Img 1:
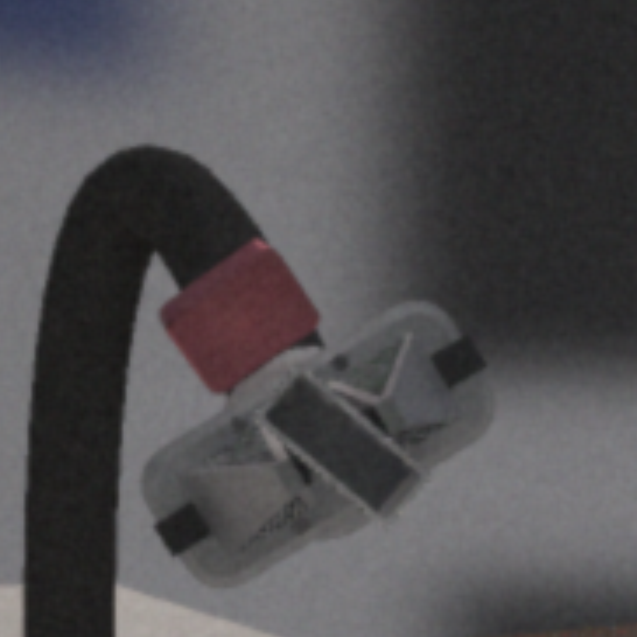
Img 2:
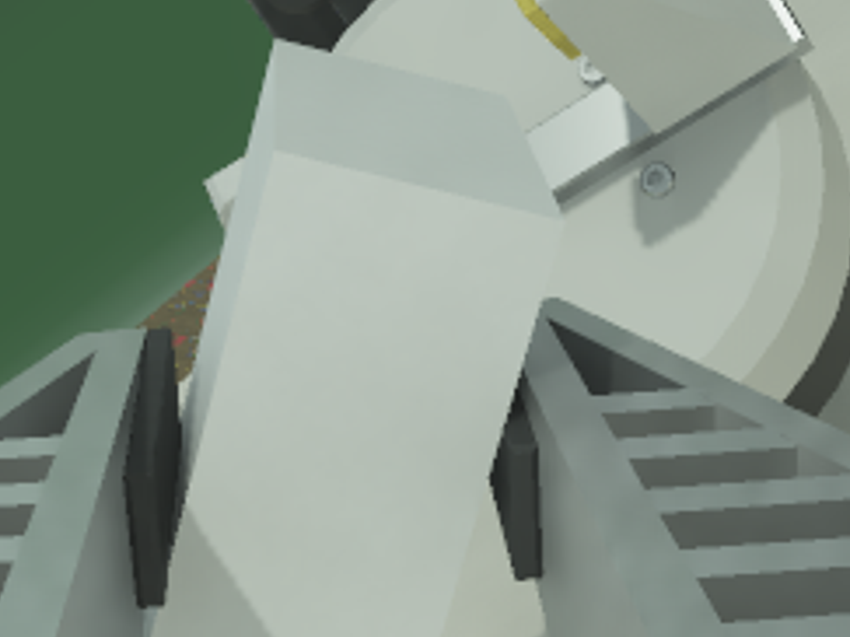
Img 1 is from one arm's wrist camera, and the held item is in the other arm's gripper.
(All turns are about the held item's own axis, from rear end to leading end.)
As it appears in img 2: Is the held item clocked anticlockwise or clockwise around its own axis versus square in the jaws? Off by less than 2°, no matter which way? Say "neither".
clockwise
